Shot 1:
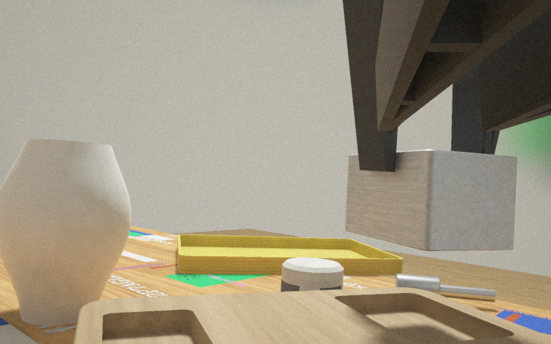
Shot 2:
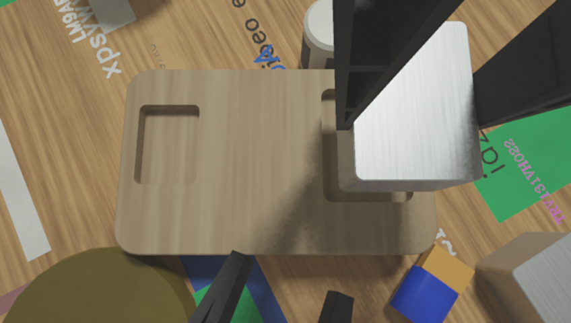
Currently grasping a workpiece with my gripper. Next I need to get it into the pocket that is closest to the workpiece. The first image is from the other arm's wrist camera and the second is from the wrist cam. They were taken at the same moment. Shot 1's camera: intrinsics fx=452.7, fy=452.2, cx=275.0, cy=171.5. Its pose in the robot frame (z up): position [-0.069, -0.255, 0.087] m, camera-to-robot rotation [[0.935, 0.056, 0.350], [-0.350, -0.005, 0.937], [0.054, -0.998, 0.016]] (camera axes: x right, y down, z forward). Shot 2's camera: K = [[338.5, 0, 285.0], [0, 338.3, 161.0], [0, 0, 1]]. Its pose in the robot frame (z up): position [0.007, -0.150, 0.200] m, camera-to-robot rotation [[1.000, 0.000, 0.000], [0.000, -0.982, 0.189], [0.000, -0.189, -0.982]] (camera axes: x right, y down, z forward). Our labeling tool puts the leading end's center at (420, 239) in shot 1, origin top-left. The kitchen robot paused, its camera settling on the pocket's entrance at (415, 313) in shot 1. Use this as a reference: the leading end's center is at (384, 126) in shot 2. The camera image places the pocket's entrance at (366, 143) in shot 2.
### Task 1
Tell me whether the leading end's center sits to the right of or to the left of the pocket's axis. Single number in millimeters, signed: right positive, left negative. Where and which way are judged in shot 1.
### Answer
0.7

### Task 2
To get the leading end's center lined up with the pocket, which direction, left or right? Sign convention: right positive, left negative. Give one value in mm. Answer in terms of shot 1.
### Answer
-0.7

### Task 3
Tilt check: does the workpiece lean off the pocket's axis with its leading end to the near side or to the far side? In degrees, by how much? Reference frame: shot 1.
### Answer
0°
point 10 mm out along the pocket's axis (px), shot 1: (416, 287)
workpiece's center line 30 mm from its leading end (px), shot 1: (424, 162)
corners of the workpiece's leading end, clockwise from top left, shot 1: (344, 230), (417, 231), (515, 250), (425, 251)
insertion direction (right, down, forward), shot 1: [-0.05, 1.00, -0.02]
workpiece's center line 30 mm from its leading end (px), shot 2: (410, 100)
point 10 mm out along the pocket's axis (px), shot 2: (371, 138)
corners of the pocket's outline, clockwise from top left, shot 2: (320, 88), (406, 88), (414, 202), (323, 202)
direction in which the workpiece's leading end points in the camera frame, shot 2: [0.00, 0.19, 0.98]
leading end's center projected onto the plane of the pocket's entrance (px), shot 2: (367, 143)
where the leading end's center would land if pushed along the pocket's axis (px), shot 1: (417, 313)

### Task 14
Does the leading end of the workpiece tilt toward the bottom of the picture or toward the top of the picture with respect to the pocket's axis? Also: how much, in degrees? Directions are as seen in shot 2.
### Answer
0°

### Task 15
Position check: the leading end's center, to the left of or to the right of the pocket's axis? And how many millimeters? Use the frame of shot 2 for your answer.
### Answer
right, 0.8 mm
